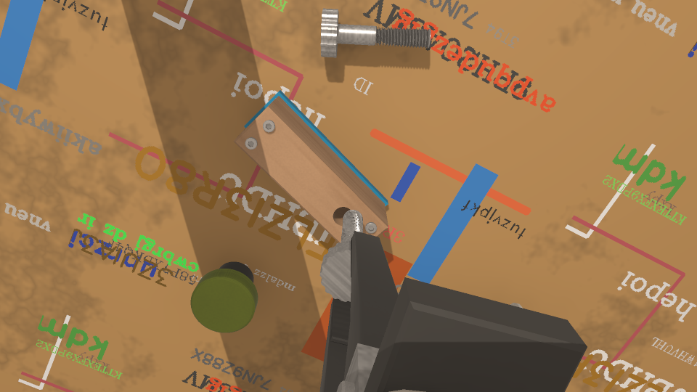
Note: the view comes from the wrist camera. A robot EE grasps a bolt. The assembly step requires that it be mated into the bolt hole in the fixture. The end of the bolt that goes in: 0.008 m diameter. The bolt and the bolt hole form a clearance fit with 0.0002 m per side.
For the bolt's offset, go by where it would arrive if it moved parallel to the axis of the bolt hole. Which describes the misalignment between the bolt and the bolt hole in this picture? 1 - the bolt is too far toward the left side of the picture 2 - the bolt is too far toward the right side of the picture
2
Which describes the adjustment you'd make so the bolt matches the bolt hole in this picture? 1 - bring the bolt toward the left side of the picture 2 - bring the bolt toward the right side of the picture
1
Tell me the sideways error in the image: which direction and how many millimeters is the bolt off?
Right, 4.0 mm
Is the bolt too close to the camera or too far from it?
Too close
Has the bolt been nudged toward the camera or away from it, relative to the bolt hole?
Toward it
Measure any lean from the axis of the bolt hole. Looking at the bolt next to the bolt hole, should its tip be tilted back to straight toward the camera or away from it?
Its tip should be tilted back away from the camera.
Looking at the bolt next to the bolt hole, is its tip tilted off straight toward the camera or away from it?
Its tip is tilted off toward the camera.
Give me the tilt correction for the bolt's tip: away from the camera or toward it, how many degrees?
Away from the camera, 3°
